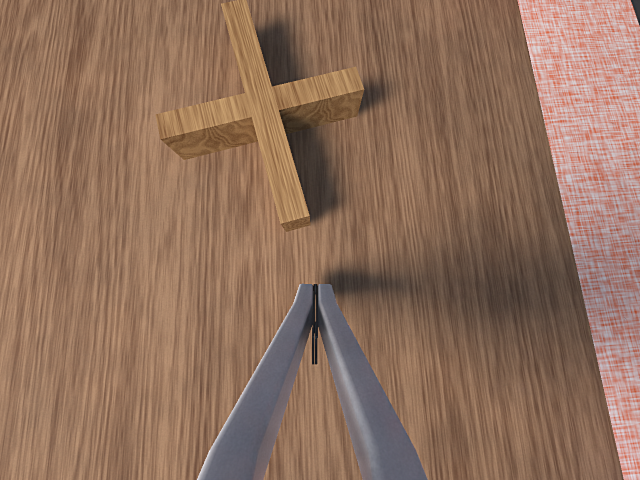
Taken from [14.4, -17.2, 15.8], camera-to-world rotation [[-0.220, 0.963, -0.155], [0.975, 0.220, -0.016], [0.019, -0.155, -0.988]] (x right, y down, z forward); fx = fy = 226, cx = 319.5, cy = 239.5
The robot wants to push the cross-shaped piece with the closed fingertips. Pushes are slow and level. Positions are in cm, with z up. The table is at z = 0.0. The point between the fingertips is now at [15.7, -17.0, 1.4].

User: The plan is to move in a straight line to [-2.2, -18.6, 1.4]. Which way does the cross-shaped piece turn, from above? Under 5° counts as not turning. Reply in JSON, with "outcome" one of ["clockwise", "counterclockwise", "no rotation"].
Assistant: {"outcome": "counterclockwise"}

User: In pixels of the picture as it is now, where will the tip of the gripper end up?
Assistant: [347, 51]

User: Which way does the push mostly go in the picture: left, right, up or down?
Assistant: up

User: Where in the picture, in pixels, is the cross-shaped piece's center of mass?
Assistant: [266, 115]

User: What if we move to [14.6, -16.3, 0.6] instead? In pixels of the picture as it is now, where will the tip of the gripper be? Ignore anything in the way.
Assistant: [328, 281]
